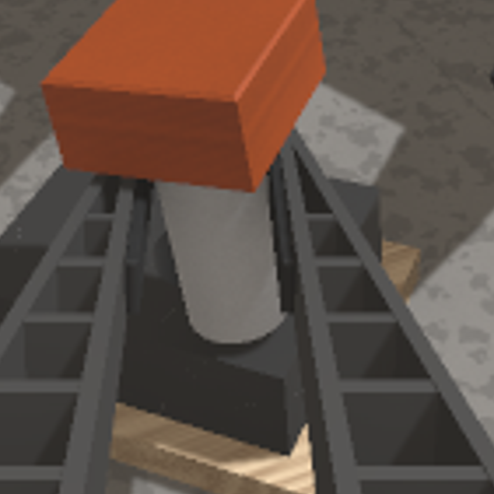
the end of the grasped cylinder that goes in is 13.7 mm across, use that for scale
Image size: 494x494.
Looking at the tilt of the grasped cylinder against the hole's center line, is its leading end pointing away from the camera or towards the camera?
Towards

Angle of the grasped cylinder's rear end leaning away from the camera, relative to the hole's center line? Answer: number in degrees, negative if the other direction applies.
+3

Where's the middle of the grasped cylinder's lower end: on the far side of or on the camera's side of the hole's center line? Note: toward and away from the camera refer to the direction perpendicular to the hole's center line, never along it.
Camera's side

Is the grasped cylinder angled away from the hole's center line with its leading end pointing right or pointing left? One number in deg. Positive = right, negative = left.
+5

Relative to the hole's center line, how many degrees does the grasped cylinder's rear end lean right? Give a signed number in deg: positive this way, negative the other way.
-5

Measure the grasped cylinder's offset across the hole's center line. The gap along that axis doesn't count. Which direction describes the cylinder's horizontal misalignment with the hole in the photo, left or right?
Right

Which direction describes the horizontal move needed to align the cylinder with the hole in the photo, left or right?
Left

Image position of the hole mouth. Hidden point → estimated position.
[204, 252]

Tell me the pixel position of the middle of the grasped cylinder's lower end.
[239, 305]

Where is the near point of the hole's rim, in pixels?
[207, 289]

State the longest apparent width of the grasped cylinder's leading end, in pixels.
103 px

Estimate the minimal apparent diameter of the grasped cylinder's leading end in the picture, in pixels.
70 px

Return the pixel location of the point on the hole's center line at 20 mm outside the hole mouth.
[191, 140]

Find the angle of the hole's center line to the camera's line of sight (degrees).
48 degrees

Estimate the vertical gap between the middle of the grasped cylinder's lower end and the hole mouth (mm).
2.1 mm

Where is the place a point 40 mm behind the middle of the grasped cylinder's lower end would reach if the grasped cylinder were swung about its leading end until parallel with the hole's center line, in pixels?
[214, 55]

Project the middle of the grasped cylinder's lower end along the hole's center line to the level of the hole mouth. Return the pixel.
[240, 317]
